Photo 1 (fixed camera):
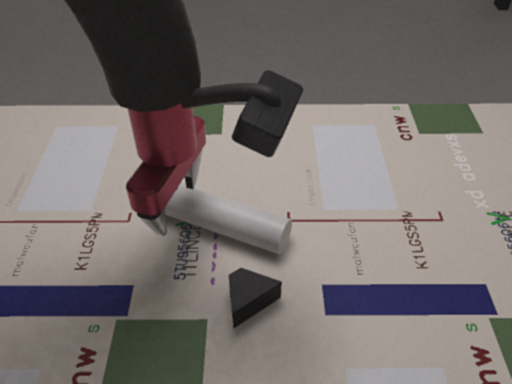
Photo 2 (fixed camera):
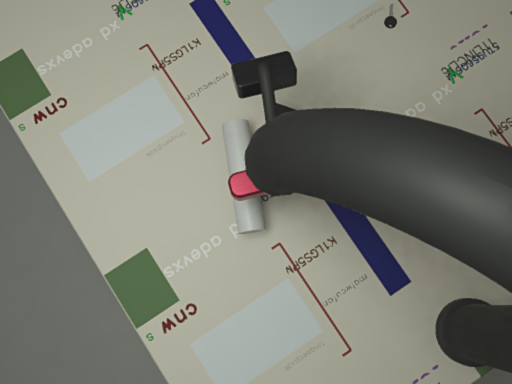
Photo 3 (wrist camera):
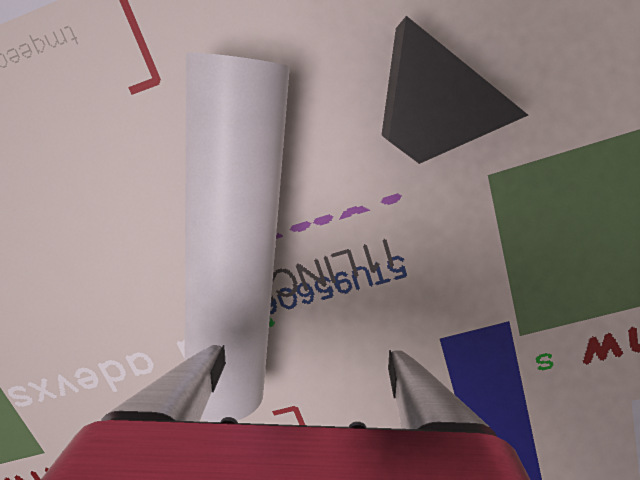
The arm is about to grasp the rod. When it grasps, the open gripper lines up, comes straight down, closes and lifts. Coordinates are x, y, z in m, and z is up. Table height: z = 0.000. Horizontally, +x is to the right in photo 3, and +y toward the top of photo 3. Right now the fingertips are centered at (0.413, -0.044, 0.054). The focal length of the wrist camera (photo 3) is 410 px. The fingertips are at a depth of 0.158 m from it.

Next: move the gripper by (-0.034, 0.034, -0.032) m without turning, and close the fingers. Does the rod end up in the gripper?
Yes

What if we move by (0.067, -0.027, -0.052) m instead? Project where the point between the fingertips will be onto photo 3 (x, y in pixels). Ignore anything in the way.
(442, 344)

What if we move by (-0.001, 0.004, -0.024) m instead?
(307, 315)

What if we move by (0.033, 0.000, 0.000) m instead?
(392, 358)

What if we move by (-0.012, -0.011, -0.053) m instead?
(291, 312)

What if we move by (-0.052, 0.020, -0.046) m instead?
(205, 261)

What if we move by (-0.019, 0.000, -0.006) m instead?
(260, 346)

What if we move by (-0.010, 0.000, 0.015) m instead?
(275, 382)

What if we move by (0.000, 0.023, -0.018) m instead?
(308, 282)
